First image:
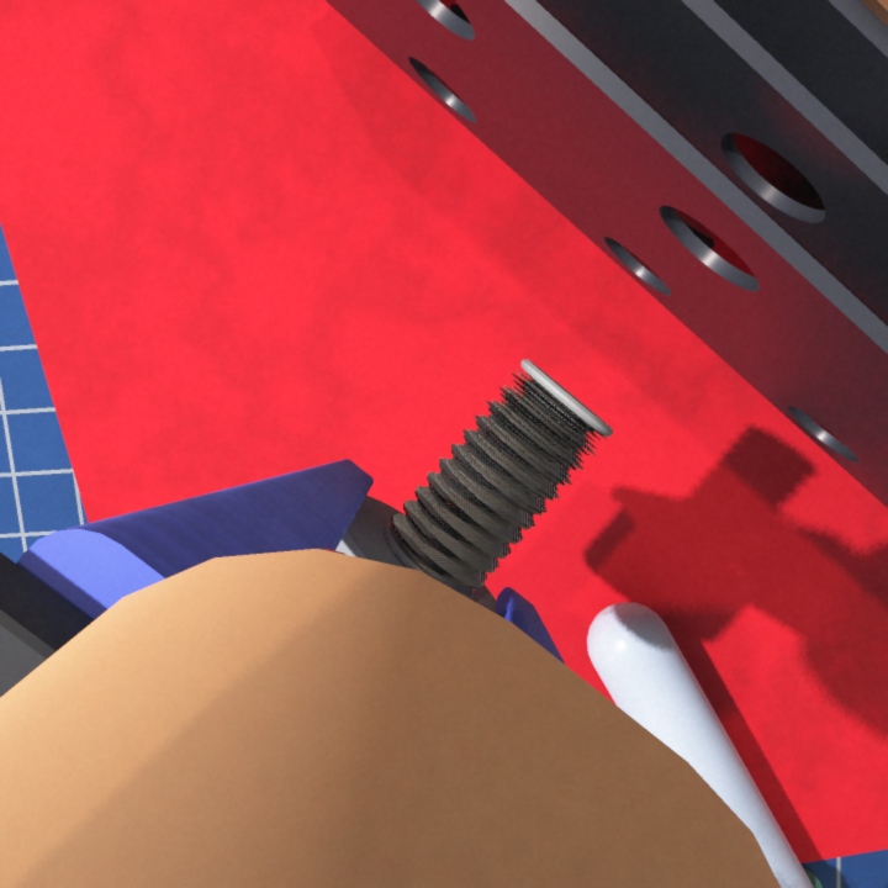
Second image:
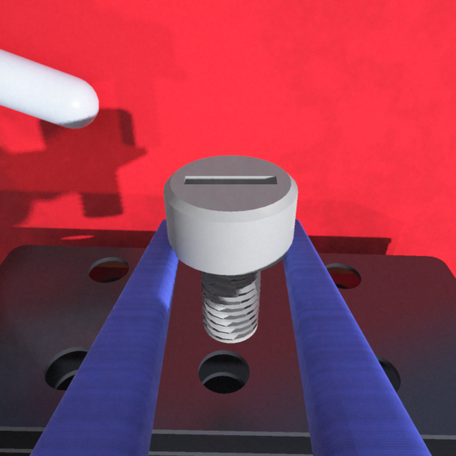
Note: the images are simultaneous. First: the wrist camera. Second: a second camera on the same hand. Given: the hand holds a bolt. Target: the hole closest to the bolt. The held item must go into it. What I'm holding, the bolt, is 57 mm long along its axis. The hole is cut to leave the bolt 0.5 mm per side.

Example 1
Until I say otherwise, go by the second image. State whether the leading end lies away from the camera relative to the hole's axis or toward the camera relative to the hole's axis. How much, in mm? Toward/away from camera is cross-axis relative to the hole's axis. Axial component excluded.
toward, 4.3 mm
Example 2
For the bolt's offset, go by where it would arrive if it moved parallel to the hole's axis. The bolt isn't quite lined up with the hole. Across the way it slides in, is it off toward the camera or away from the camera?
toward
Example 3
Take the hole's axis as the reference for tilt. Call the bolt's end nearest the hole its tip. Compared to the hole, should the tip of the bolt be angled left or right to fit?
Left.
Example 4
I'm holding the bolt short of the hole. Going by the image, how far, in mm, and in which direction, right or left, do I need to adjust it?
1.7 mm, left
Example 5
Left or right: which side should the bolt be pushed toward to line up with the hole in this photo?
left
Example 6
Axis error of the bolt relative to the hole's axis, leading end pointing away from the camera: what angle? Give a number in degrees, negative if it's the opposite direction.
0
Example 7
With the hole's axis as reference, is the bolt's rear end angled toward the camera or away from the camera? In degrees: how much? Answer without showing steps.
0°
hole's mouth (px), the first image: (708, 249)
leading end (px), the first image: (569, 393)
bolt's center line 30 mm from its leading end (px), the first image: (455, 529)
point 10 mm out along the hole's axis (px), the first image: (666, 295)
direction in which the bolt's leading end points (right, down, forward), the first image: [0.63, -0.76, -0.15]
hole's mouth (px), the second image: (223, 370)
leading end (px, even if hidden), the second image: (230, 322)
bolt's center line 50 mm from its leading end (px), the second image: (230, 201)
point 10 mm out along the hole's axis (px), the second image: (224, 354)
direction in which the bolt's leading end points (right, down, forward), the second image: [0.00, 0.84, 0.55]
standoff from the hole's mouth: 32.7 mm
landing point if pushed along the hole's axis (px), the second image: (227, 380)
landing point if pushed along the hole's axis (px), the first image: (708, 240)
